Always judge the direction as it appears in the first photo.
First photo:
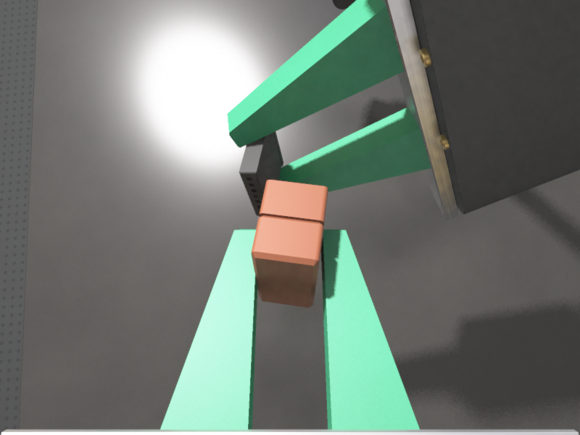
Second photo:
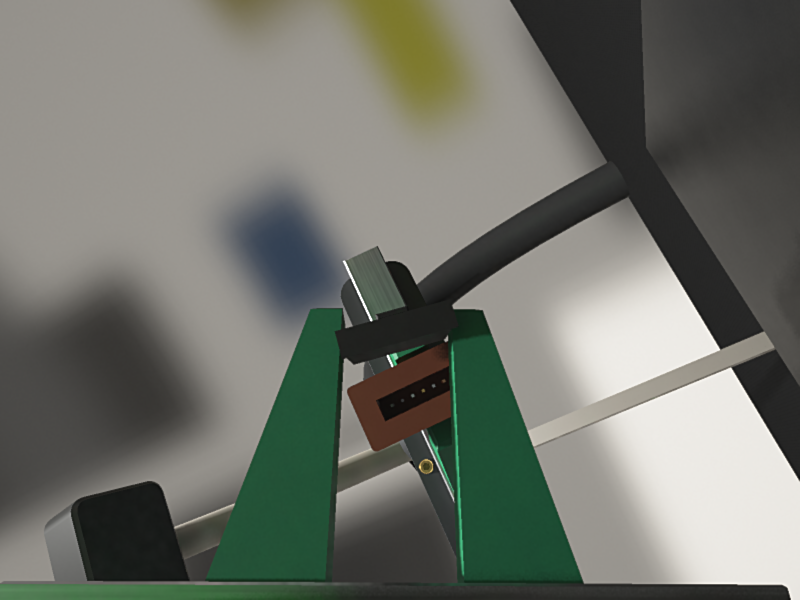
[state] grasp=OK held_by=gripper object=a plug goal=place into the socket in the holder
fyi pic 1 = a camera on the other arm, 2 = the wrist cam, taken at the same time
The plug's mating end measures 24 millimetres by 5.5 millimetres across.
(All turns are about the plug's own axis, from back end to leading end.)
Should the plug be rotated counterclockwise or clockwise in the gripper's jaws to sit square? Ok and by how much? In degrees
16° counterclockwise

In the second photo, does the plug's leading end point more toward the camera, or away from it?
Away

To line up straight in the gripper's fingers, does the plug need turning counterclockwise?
Yes
